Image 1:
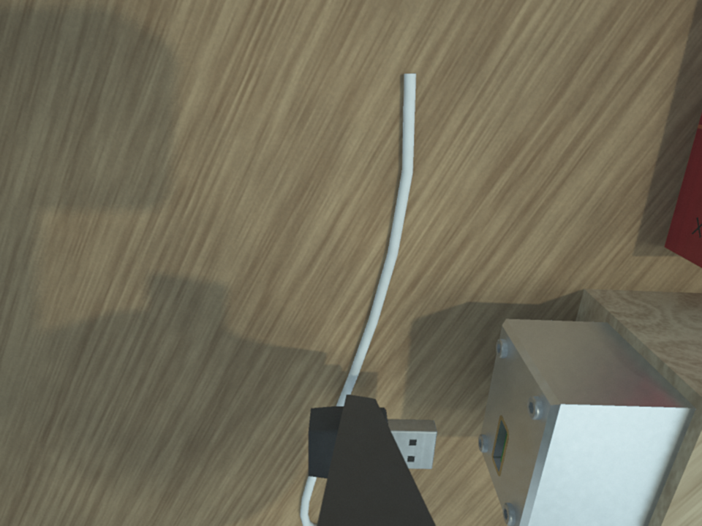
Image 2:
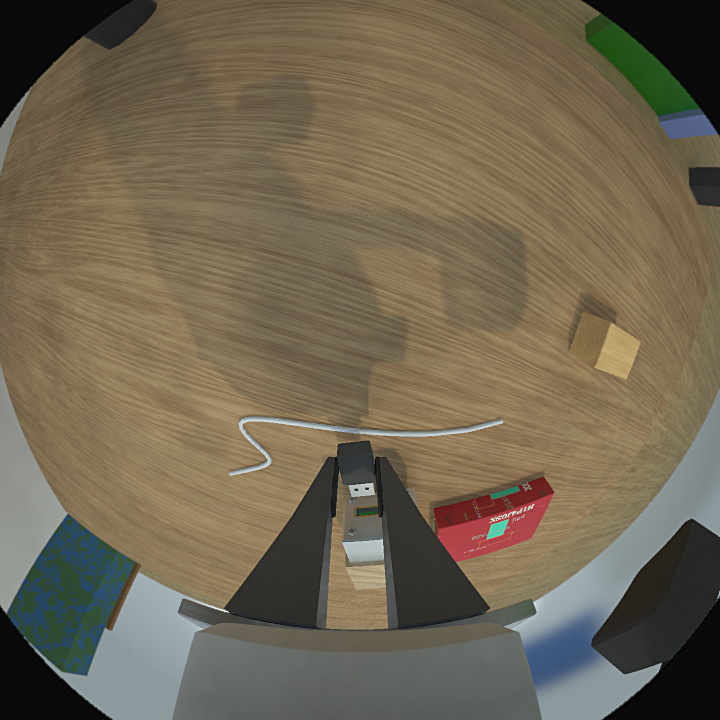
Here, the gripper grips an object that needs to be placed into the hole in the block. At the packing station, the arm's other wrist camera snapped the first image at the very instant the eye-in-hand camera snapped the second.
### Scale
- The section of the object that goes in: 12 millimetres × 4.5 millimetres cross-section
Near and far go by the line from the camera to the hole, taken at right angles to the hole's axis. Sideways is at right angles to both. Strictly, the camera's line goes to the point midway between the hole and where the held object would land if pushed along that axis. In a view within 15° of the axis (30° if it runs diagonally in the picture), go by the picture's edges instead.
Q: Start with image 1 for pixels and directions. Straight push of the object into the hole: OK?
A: Yes. It's lined up and straight, so push it straight in.
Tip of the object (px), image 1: [433, 444]
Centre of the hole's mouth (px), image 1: [500, 445]
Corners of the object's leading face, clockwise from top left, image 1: [434, 419], [437, 432], [432, 469], [429, 455]
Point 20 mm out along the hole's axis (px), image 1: [421, 443]
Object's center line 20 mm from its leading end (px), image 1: [353, 442]
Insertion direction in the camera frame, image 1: [1.00, 0.04, 0.03]
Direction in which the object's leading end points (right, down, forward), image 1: [1.00, 0.03, 0.02]
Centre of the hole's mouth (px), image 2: [367, 511]
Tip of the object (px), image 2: [363, 492]
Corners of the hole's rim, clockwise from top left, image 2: [355, 508], [378, 506], [378, 514], [355, 516]
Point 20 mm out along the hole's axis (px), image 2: [362, 489]
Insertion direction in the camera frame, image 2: [0.14, 0.91, 0.39]
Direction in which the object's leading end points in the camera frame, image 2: [0.15, 0.91, 0.39]
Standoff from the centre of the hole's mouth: 17 mm
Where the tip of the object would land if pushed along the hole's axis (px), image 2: [367, 511]
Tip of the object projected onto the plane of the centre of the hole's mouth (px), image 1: [500, 446]
